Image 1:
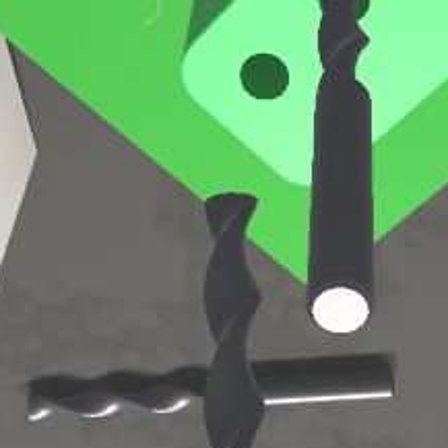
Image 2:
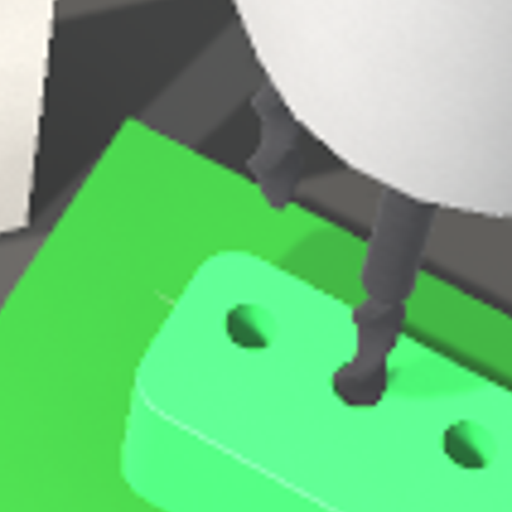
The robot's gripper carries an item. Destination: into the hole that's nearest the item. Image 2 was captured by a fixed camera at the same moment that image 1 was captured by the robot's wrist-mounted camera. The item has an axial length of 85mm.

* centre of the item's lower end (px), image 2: (272, 187)
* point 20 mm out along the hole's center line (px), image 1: (256, 157)
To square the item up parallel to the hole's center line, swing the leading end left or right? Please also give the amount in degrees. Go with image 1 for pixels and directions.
right, 5°
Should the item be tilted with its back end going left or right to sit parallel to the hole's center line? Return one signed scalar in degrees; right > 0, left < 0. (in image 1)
-5
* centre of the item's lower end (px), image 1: (231, 202)
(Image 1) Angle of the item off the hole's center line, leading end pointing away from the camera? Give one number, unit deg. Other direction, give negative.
-6
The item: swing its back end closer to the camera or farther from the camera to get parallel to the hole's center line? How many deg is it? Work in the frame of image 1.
closer, 6°
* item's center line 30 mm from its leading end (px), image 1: (234, 391)
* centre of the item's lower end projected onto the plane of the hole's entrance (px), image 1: (246, 76)
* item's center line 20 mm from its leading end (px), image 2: (277, 113)
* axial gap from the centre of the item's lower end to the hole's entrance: 30.0 mm
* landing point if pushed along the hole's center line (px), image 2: (245, 310)
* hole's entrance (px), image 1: (264, 77)
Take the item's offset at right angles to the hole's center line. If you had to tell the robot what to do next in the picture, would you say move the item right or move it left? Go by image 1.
I'd say move it right.
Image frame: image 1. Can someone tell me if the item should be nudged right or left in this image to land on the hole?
It should be nudged right.
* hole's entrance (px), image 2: (250, 326)
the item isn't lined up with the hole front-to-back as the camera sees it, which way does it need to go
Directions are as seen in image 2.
forward, toward the camera
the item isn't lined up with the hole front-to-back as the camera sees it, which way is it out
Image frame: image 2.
back, away from the camera
